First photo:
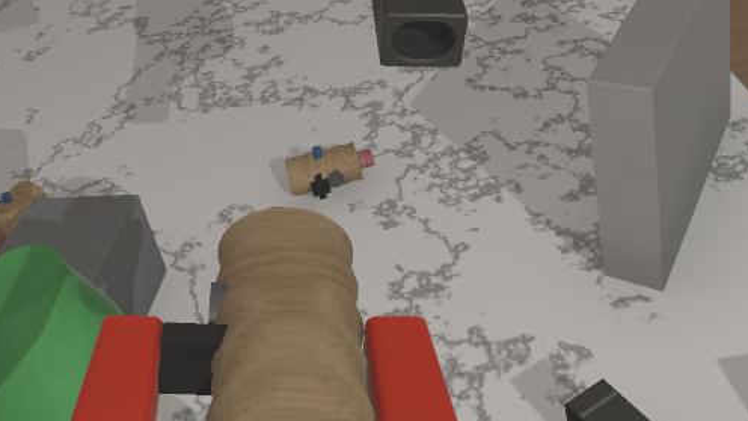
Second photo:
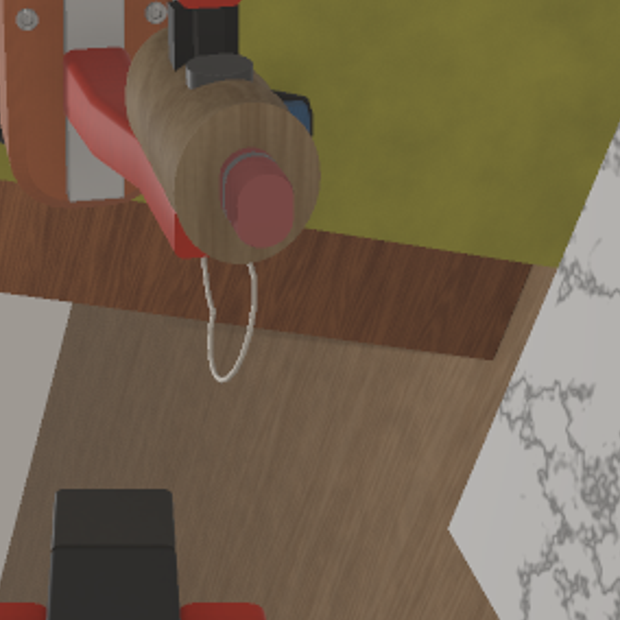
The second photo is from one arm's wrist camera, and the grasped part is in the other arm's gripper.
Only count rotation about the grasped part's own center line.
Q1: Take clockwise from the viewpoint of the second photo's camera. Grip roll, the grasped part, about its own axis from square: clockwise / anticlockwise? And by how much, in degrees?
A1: Anticlockwise, 3°
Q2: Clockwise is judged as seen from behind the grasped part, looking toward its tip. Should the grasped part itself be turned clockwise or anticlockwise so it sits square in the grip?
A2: Anticlockwise
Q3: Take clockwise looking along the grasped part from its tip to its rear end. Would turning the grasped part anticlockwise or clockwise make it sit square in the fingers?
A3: Clockwise
